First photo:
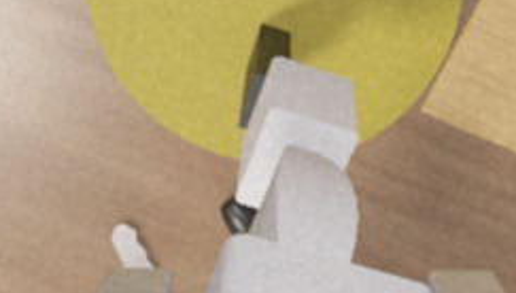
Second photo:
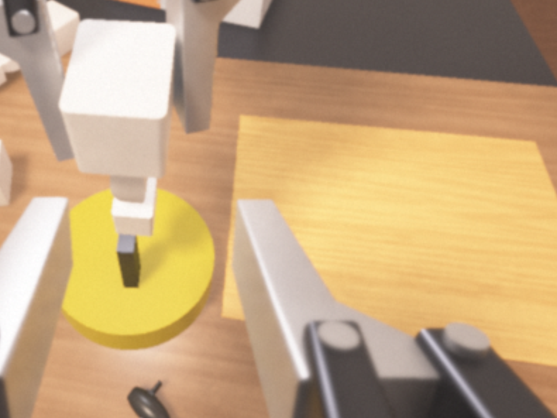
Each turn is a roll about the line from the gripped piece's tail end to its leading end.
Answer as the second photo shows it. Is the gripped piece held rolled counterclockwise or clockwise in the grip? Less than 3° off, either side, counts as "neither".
Clockwise
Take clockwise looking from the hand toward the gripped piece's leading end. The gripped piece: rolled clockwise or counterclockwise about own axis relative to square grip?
Clockwise
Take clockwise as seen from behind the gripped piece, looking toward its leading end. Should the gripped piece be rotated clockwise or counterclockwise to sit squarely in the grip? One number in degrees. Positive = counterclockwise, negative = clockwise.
19
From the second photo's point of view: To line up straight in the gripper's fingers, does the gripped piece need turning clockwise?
No
